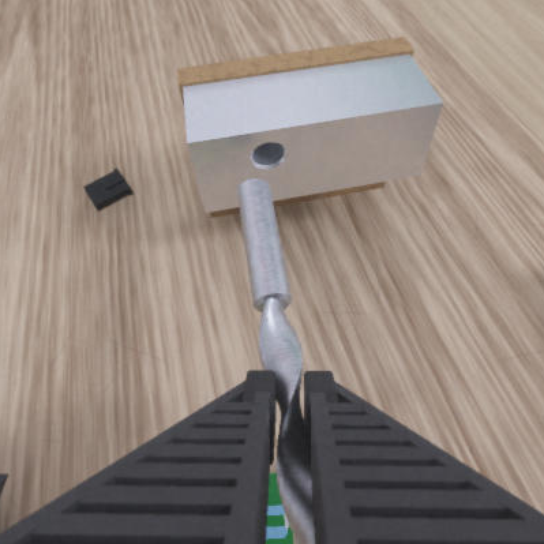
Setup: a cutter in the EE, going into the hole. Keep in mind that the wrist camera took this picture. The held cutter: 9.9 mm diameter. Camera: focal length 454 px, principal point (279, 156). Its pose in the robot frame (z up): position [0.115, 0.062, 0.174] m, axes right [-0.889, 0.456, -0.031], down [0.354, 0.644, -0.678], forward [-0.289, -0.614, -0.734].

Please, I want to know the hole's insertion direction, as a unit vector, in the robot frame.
[-0.28, -0.96, 0.00]
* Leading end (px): (253, 187)
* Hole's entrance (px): (268, 155)
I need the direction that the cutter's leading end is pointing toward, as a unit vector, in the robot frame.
[-0.30, -0.95, 0.00]
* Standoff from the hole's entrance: 11.9 mm
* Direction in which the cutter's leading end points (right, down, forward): [-0.17, -0.72, 0.67]
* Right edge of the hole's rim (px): (284, 152)
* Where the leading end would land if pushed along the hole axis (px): (247, 158)
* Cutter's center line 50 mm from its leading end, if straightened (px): (286, 350)
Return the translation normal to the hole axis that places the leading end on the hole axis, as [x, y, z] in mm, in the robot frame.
[-6.7, 1.9, -0.2]
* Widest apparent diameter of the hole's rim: 33 px
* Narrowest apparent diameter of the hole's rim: 22 px
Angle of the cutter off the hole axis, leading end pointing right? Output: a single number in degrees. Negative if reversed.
1
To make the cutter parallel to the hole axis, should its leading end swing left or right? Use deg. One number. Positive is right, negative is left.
-1
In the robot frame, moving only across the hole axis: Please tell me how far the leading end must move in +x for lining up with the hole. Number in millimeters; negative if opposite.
-6.7
